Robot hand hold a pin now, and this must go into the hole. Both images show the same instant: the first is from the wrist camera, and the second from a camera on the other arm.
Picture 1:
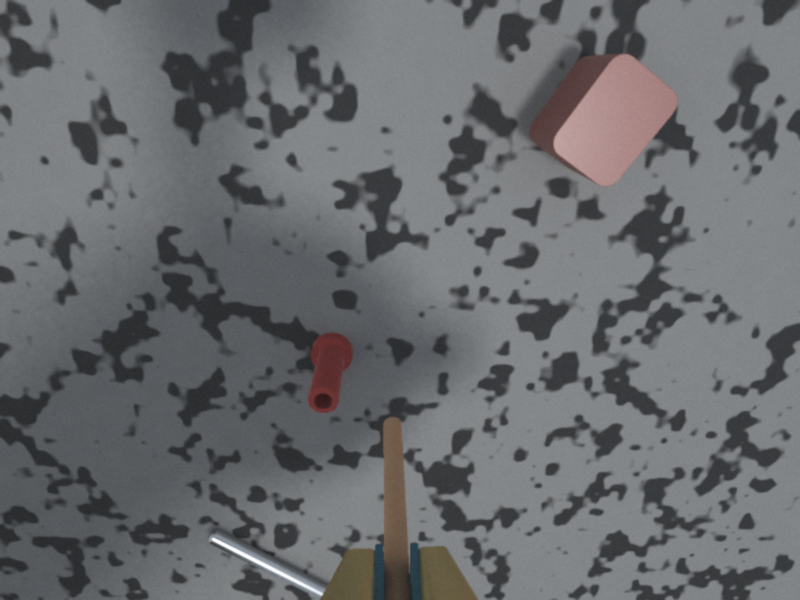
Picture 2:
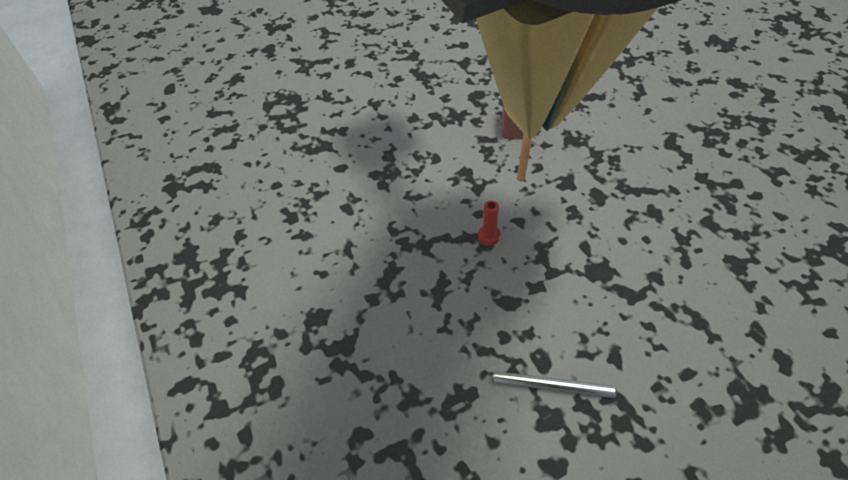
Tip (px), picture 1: [392, 423]
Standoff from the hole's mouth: 9 mm
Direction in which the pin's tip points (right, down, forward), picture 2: [0.03, 0.60, 0.80]
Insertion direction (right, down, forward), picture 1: [-0.02, -0.40, 0.92]
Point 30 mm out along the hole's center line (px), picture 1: [305, 494]
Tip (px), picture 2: [520, 179]
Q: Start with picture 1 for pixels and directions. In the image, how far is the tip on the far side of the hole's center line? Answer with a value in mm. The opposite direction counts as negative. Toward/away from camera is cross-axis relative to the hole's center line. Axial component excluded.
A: -2
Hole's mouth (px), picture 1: [323, 401]
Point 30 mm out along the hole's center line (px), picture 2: [495, 160]
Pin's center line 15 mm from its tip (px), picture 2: [524, 156]
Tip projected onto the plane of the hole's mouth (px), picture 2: [519, 192]
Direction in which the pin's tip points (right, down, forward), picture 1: [-0.03, -0.42, 0.91]
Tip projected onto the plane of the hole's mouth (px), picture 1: [392, 400]
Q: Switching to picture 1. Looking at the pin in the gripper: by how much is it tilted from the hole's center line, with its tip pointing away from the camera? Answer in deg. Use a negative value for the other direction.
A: -1.3
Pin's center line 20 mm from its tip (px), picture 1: [394, 490]
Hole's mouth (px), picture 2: [491, 205]
